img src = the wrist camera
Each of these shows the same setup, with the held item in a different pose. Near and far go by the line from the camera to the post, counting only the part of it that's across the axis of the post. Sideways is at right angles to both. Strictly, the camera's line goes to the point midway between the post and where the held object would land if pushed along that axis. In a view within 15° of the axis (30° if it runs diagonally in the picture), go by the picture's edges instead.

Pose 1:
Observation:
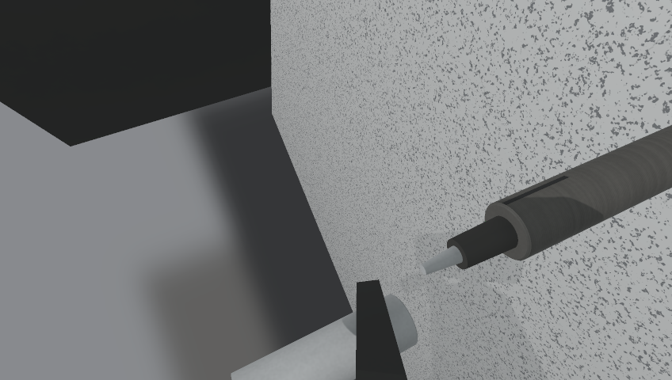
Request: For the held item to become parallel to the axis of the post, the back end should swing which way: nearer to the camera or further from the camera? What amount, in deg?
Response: Further, 6°

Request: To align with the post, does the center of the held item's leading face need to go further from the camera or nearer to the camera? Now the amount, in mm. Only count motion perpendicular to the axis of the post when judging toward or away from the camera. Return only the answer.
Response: Nearer, 5.4 mm

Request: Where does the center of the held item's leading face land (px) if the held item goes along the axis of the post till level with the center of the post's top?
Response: (432, 304)

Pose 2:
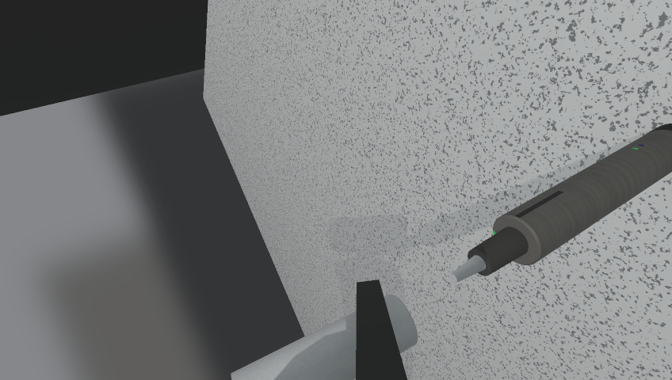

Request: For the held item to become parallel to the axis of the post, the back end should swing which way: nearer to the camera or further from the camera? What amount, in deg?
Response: Nearer, 3°

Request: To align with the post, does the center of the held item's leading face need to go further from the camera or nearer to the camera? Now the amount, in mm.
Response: Further, 1.2 mm

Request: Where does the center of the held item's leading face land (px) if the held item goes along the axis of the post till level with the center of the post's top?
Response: (459, 282)

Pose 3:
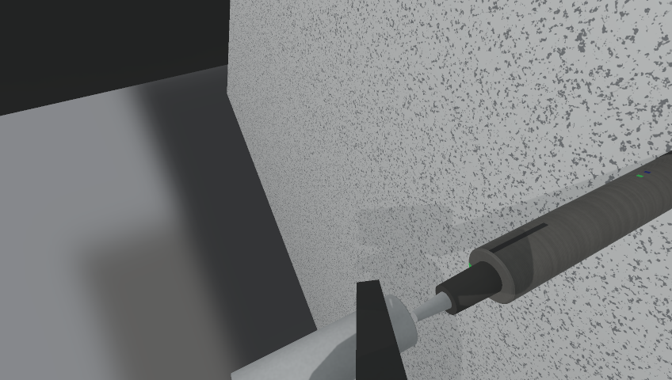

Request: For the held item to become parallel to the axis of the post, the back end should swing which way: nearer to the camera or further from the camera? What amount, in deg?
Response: 0°

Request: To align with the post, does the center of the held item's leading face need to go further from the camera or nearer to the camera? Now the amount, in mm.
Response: Further, 1.2 mm

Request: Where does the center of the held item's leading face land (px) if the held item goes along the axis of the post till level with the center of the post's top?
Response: (414, 312)

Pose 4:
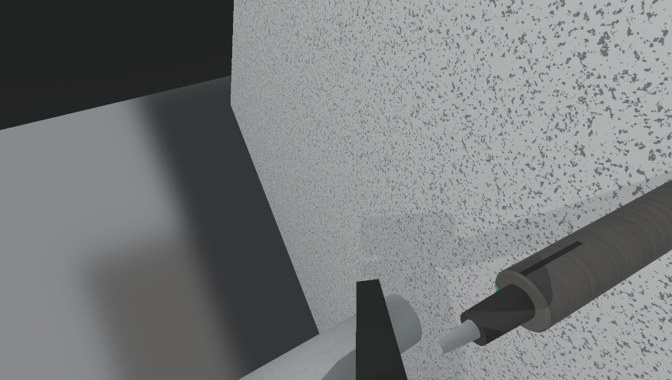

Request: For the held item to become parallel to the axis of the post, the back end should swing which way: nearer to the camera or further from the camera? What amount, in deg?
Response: Further, 10°

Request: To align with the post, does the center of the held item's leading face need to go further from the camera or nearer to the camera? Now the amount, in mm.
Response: Nearer, 7.0 mm

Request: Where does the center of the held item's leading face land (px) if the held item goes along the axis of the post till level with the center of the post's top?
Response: (407, 315)

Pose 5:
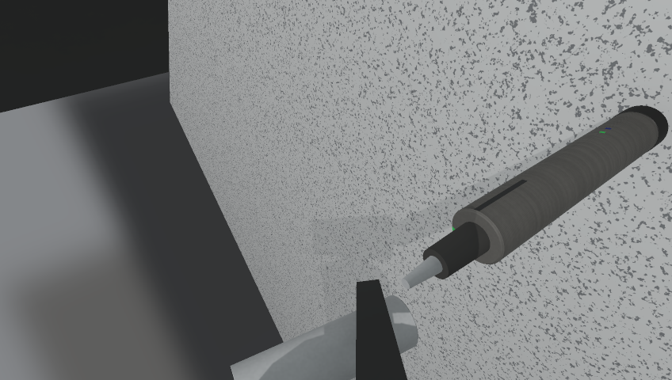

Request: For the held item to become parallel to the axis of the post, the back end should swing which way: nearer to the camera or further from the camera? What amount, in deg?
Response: 0°

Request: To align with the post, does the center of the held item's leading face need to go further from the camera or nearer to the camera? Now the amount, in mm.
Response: Nearer, 9.6 mm

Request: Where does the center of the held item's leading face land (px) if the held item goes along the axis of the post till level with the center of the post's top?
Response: (406, 317)

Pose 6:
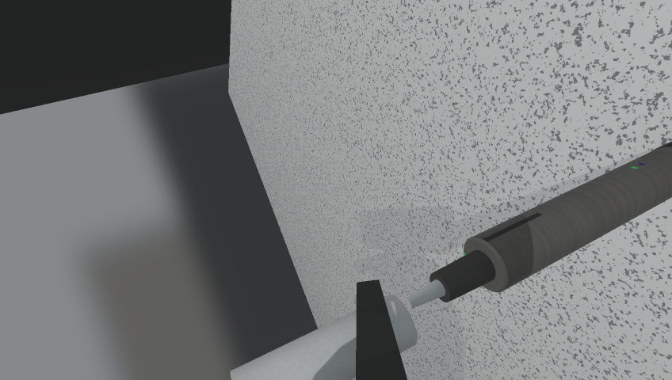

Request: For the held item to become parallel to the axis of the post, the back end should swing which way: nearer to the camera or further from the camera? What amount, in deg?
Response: 0°

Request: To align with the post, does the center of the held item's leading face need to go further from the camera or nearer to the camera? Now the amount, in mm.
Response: Further, 1.2 mm

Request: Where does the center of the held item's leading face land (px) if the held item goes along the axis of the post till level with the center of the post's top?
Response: (415, 312)

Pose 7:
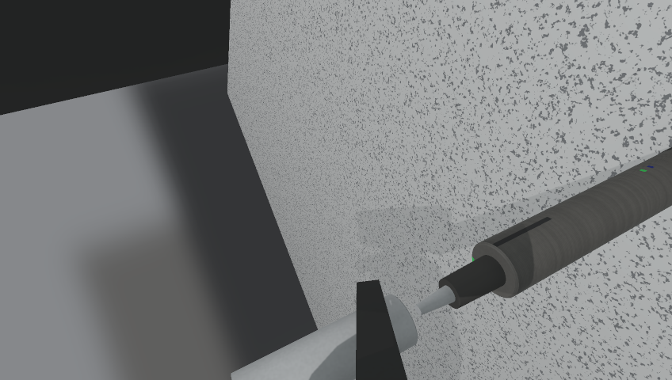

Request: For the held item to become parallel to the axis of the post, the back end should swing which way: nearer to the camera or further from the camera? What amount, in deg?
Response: 0°

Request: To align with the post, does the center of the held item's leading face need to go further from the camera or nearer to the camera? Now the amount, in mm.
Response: 0.0 mm

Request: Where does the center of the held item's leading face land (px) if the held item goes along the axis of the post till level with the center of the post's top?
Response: (417, 310)
